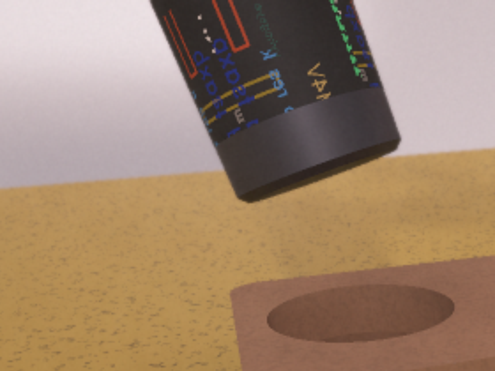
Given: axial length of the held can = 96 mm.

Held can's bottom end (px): (323, 176)
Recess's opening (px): (362, 310)
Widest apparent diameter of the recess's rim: 188 px
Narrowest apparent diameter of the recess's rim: 56 px
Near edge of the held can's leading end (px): (317, 174)
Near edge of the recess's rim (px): (367, 341)
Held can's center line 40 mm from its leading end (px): (258, 12)
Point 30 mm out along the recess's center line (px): (350, 193)
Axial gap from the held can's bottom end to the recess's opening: 32.3 mm
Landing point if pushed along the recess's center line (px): (337, 295)

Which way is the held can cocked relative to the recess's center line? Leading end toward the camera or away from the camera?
Toward

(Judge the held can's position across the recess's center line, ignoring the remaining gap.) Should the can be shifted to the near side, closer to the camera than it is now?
Yes
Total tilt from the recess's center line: 18 deg
